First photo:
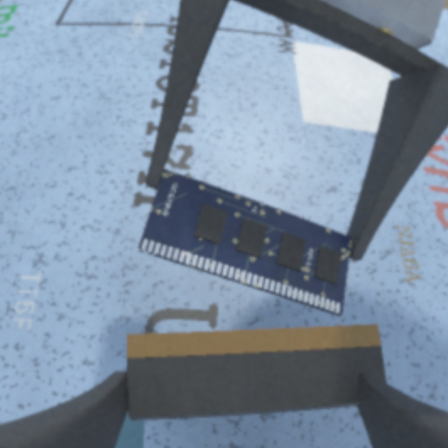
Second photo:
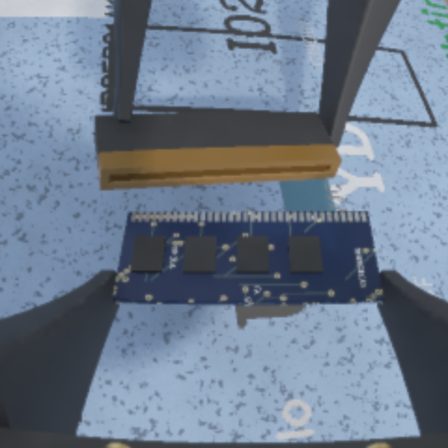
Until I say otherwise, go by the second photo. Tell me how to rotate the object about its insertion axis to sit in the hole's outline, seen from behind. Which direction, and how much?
Clockwise, 12.5 degrees
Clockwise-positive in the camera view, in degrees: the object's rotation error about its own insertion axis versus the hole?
-12.5°
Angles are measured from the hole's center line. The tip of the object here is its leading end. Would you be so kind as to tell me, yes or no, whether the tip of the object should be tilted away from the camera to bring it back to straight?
No
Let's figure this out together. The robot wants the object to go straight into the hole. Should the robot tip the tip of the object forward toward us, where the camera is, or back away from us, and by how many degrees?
Forward toward us, 6.6 degrees.
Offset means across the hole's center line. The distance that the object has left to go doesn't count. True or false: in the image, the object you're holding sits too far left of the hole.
False
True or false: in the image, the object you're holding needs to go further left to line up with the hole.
True
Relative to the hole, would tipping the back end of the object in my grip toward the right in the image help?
Yes
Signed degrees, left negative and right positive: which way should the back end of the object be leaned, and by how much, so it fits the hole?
+14.4°
